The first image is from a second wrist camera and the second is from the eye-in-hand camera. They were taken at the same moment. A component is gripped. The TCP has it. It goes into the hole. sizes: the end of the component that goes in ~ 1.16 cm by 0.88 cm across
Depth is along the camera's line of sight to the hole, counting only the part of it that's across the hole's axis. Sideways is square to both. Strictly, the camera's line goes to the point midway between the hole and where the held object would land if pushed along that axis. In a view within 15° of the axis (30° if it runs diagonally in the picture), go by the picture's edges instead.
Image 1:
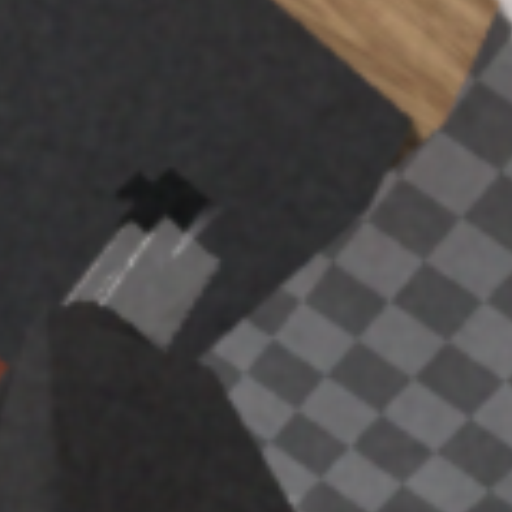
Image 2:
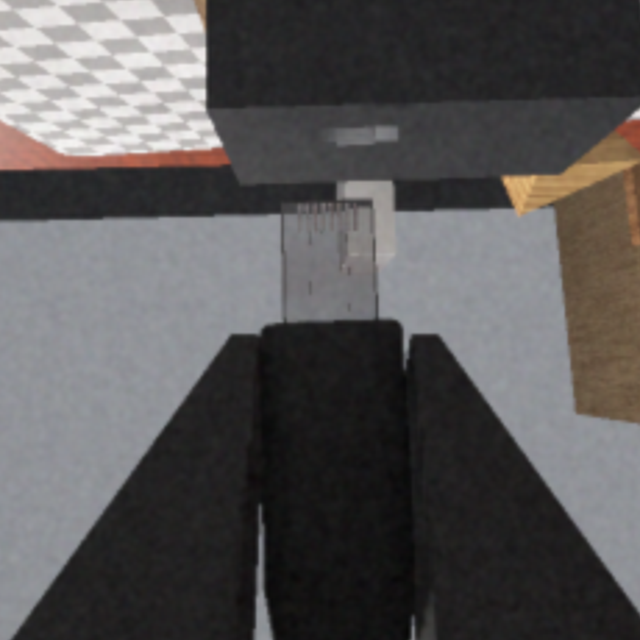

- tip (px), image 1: [163, 268]
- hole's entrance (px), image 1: [166, 218]
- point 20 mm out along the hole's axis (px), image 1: [76, 343]
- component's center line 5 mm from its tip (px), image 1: [141, 301]
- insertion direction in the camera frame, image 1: [0.37, -0.43, 0.82]
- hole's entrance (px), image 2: [356, 134]
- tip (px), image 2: [327, 204]
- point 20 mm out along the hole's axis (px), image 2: [362, 284]
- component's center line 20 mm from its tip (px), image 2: [332, 364]
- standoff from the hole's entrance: 10 mm
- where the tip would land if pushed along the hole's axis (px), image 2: [324, 131]
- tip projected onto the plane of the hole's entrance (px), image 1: [203, 210]

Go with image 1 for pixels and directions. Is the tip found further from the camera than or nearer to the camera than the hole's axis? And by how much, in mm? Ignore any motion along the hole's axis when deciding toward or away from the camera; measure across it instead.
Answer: nearer, 4 mm

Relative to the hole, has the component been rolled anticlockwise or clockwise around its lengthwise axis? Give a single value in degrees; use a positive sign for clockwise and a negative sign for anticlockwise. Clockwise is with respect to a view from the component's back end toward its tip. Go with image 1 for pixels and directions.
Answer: -1

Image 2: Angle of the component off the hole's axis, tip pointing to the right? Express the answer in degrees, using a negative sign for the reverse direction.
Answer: 0
